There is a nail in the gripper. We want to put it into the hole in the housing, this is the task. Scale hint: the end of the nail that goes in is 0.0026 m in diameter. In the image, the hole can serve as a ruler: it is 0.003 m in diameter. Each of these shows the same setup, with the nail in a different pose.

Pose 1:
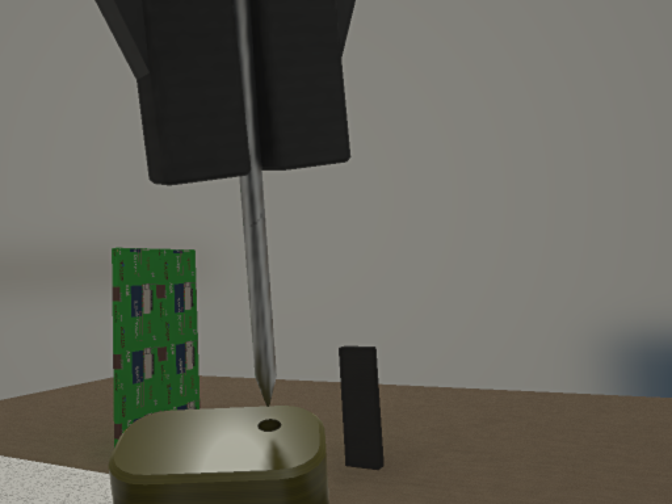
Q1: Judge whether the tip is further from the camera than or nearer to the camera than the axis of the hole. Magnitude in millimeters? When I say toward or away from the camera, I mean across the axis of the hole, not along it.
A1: 0.0 mm
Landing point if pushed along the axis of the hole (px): [269, 425]

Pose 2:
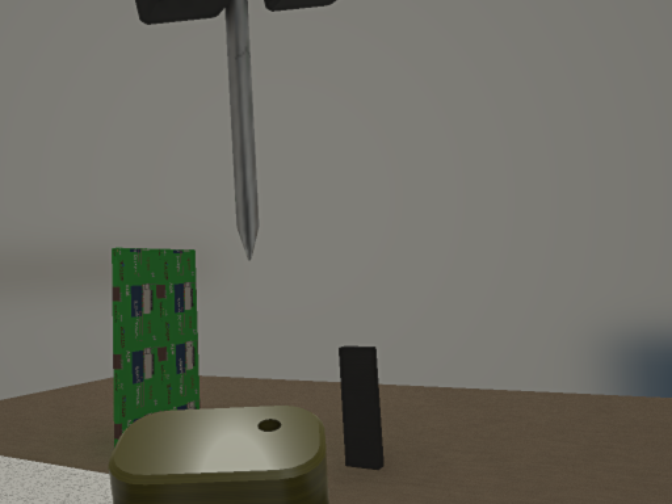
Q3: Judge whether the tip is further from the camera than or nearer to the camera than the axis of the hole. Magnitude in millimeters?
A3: 0.1 mm nearer
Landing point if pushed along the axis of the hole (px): [262, 426]

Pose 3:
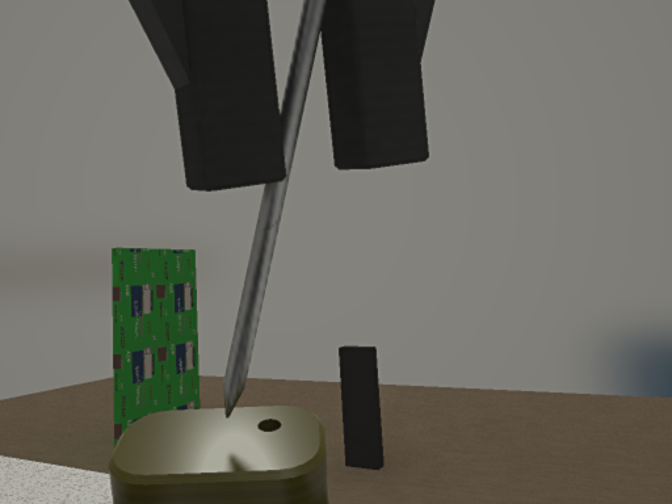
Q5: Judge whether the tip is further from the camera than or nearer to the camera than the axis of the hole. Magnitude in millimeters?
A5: 1.8 mm nearer
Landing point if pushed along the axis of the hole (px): [228, 437]
